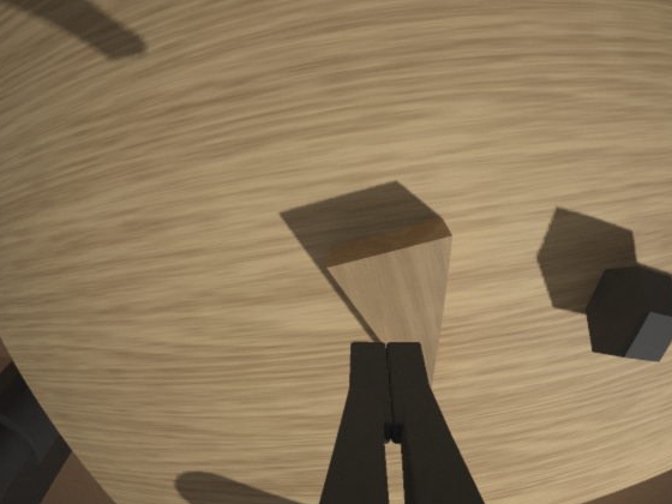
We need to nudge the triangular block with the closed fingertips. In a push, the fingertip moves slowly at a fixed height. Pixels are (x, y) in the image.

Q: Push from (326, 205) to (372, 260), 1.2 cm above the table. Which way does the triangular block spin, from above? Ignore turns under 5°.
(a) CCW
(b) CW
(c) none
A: c
